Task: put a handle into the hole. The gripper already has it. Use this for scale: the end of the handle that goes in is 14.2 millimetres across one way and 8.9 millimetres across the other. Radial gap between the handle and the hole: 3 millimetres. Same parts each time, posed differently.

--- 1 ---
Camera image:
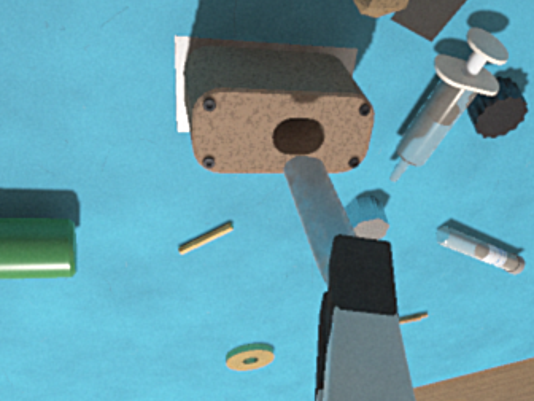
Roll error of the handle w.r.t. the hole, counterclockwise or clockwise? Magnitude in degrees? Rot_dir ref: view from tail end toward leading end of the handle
0.0 deg
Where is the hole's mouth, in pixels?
x=299, y=136

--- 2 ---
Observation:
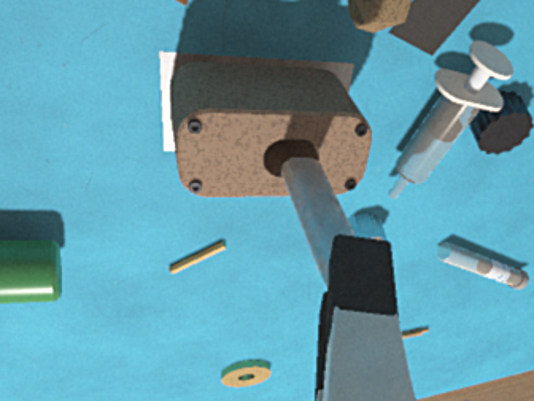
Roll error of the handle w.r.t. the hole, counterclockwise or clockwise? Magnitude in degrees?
0.0 deg
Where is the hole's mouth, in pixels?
x=291, y=158

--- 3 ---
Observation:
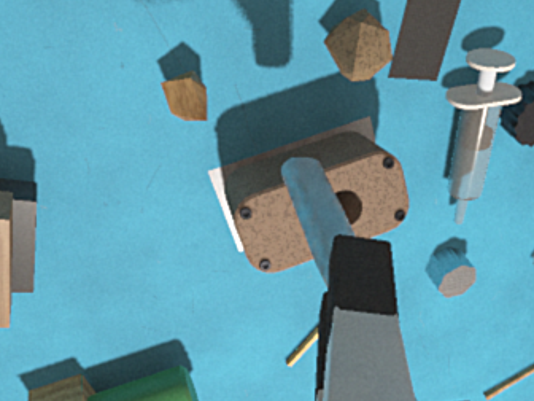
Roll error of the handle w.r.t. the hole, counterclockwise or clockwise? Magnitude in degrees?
clockwise, 19.9 deg
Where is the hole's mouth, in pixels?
x=337, y=211

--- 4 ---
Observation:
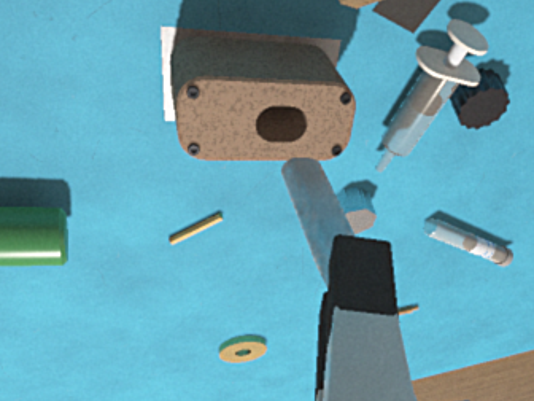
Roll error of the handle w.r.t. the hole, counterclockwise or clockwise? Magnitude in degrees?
0.0 deg
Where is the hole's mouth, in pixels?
x=281, y=124

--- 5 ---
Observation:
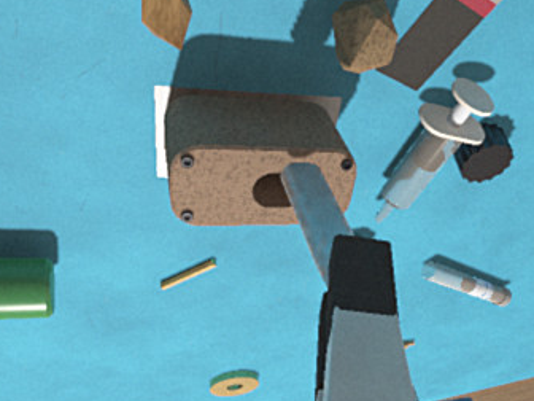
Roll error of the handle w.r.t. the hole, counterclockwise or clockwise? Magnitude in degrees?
counterclockwise, 1.2 deg
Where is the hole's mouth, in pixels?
x=279, y=190

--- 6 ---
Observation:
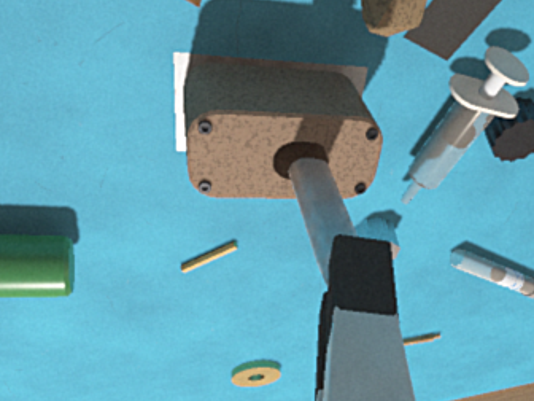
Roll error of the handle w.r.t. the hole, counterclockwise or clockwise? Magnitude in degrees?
0.0 deg
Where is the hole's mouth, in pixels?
x=301, y=161

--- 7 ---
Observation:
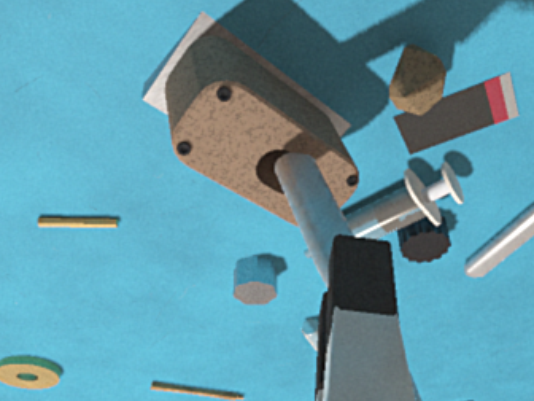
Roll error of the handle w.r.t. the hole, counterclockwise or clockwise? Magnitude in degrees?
counterclockwise, 33.3 deg
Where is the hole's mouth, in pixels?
x=283, y=172

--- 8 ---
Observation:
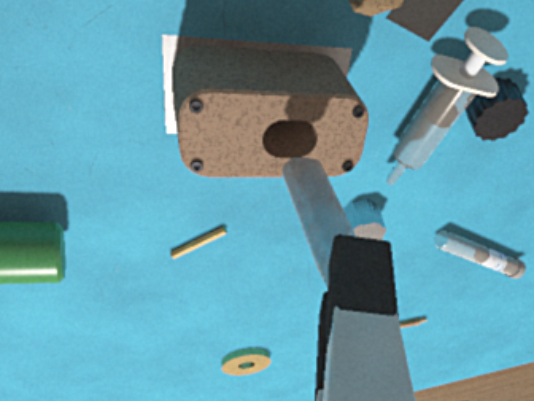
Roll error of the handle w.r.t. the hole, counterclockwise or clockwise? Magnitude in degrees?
0.0 deg
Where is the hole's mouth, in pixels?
x=290, y=139
